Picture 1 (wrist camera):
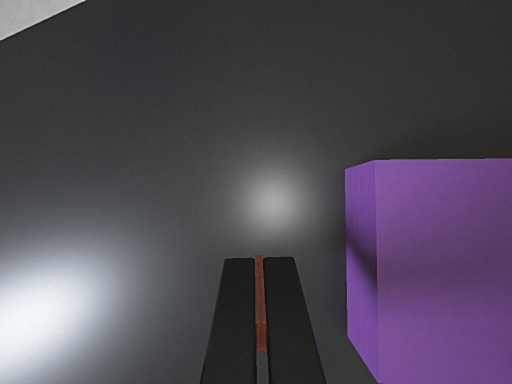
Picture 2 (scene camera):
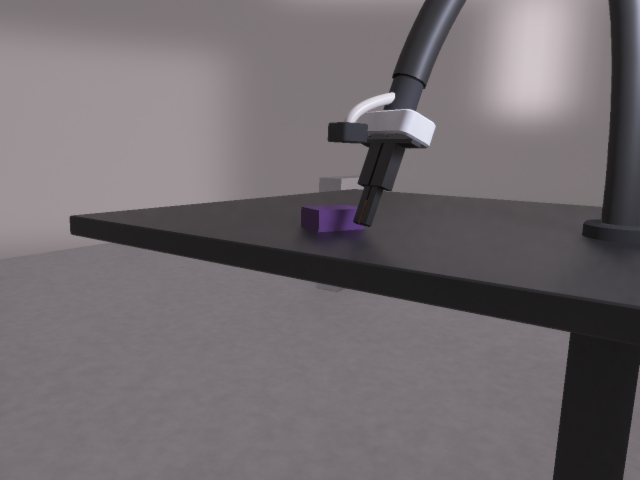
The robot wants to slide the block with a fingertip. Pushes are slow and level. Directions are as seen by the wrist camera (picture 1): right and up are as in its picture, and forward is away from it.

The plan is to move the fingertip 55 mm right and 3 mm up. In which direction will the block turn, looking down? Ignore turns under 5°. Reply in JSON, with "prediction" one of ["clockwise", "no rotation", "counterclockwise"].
{"prediction": "no rotation"}

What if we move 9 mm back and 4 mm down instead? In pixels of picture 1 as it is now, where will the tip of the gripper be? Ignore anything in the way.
(259, 284)
